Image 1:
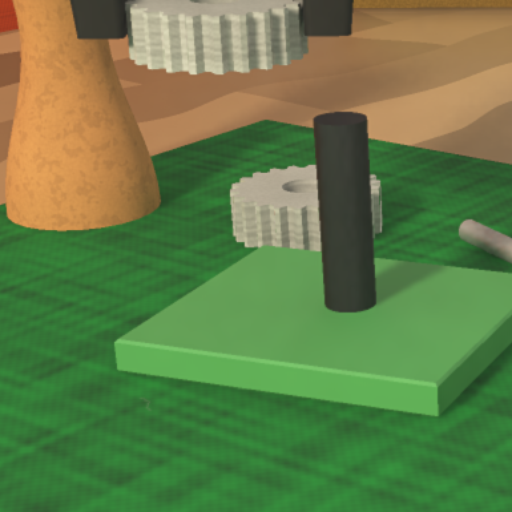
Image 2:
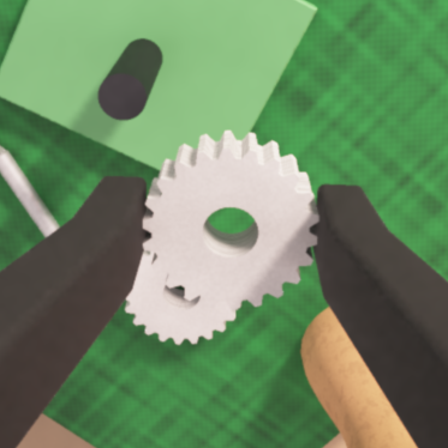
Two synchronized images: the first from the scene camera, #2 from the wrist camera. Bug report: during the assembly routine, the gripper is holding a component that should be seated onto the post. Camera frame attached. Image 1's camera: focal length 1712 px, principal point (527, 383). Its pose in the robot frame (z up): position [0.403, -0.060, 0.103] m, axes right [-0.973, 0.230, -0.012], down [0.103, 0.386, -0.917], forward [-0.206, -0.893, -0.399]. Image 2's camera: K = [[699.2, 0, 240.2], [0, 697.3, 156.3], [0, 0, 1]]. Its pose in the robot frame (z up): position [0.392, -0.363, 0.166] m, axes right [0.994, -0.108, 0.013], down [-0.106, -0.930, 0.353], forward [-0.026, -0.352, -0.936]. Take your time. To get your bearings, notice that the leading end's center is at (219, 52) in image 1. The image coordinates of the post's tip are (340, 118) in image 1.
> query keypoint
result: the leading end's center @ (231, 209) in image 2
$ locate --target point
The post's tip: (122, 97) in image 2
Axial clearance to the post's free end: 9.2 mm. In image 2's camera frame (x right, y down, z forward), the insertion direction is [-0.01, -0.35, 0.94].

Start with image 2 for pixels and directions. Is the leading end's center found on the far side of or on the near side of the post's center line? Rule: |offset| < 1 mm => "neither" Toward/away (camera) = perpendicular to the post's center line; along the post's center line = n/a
far side
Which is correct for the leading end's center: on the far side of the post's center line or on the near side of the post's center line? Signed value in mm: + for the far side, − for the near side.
18.0
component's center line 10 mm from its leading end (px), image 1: (216, 6)
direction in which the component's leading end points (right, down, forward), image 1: [-0.01, 0.91, 0.41]
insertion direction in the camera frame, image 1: [0.01, 0.92, 0.40]
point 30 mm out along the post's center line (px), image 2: (98, 141)
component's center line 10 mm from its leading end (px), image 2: (230, 229)
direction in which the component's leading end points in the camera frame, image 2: [0.00, -0.34, 0.94]
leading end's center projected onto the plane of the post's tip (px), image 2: (231, 193)
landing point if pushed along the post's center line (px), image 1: (223, 95)
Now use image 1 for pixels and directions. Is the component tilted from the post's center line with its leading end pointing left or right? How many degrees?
left, 1 degree
